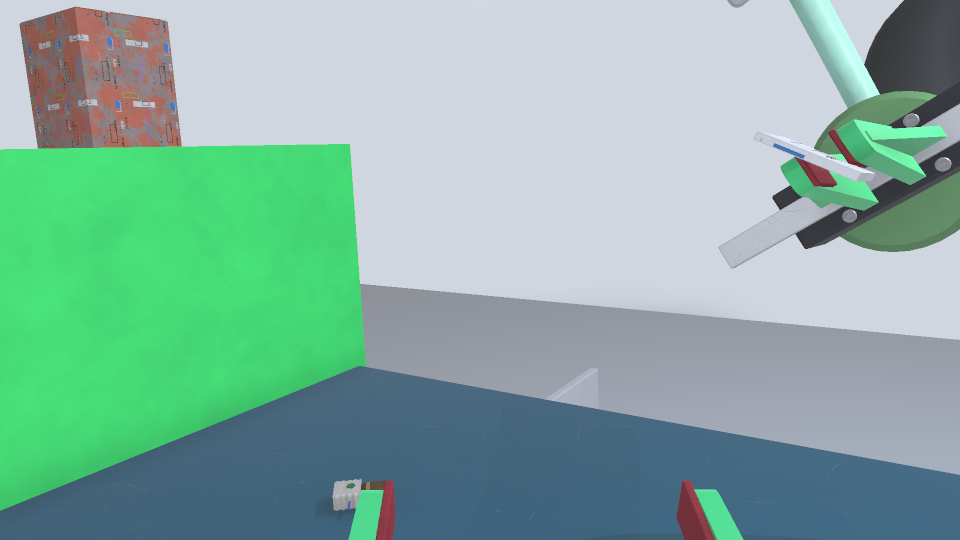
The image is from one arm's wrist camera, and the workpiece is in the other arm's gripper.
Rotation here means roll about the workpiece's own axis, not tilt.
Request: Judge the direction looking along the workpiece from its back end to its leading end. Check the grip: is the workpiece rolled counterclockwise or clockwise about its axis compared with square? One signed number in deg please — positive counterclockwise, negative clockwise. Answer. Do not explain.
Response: -31.8
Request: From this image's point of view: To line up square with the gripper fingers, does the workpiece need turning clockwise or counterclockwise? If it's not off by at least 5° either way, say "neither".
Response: clockwise
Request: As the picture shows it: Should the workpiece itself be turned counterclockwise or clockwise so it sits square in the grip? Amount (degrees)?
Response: clockwise, 31.8°
